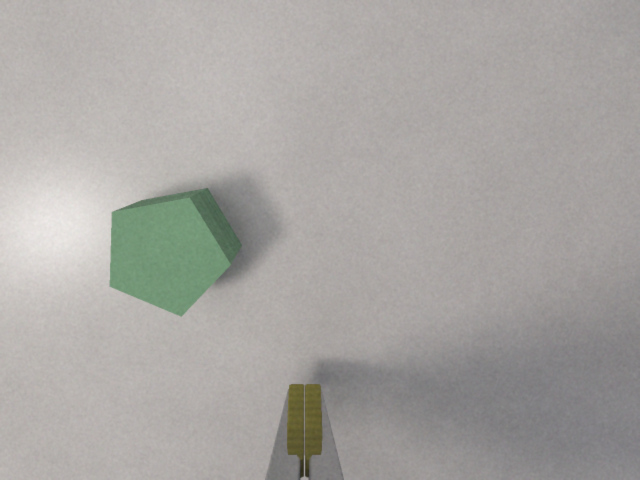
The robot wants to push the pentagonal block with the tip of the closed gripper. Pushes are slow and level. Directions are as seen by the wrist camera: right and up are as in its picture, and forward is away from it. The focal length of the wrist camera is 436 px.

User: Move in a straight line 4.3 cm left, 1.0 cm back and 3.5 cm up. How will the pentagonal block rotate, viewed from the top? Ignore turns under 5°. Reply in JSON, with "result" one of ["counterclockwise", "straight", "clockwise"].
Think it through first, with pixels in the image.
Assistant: The push goes from (304, 392) to (166, 291).
In the image, it goes mostly left.
The center of mass is at (176, 246).
The push's line passes below the center of mass.
Pushing left, below the center of mass, turns it clockwise.
Answer: {"result": "clockwise"}

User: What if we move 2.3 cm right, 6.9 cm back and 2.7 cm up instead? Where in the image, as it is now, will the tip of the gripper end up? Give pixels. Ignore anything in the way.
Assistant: (420, 375)

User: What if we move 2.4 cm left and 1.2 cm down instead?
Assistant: (232, 429)
